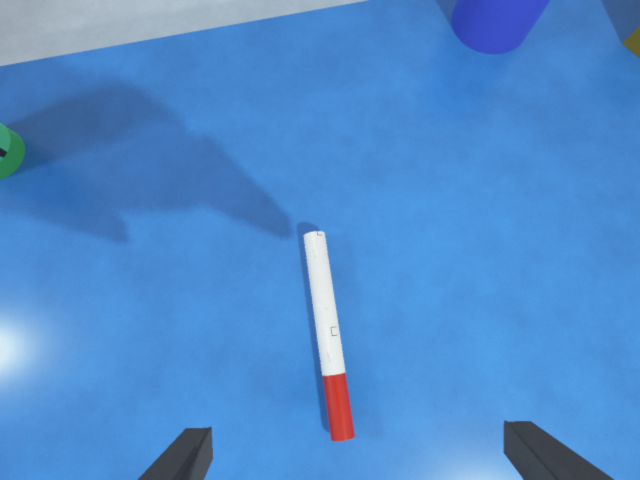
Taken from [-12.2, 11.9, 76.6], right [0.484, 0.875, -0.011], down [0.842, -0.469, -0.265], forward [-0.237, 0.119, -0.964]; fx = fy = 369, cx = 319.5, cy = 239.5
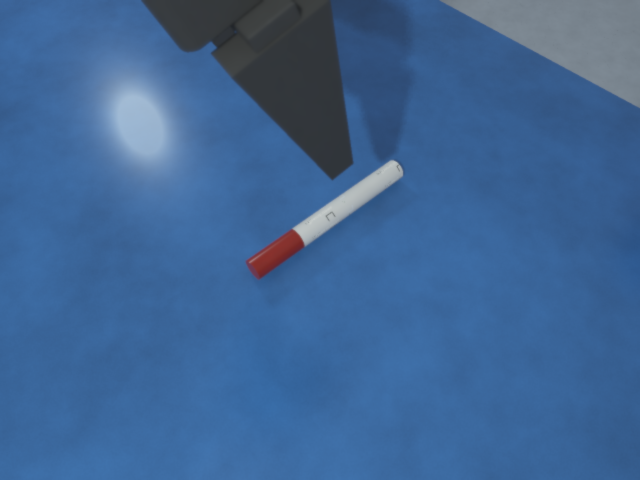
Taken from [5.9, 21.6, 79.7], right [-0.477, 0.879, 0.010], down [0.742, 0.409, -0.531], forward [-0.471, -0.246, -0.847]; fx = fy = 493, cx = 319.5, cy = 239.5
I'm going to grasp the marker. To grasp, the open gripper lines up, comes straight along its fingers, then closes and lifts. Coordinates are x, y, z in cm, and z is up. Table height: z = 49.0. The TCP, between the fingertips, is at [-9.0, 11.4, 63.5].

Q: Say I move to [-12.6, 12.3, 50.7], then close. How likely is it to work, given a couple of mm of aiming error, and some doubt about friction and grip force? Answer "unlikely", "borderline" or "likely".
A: unlikely
